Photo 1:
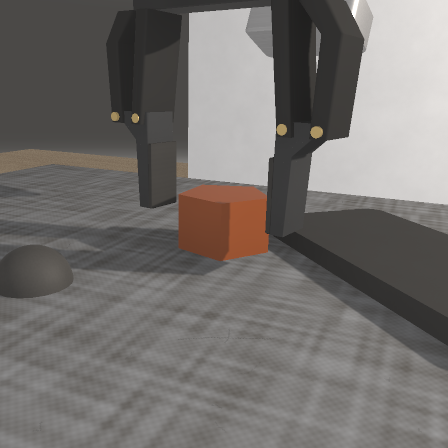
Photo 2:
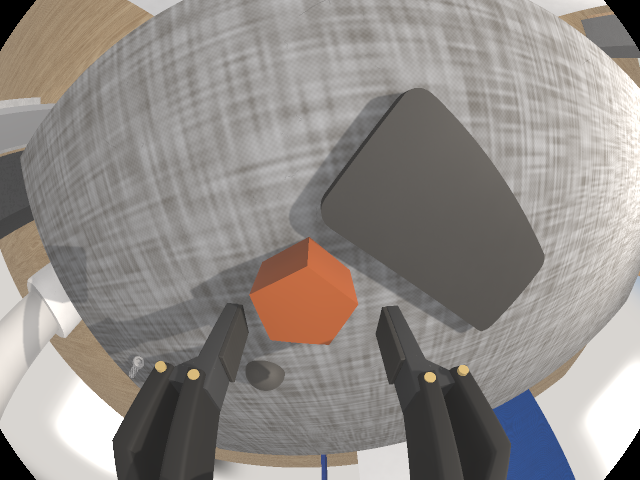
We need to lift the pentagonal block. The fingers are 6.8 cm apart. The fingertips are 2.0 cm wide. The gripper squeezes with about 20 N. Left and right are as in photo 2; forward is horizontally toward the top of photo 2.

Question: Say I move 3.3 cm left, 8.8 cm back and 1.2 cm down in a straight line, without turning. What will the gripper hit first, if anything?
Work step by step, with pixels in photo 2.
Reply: Path of the gripper's tip: (312, 322) to (273, 386)
Height above the table: 2.0 cm to 0.7 cm
Nothing is in the way.
Answer: Nothing
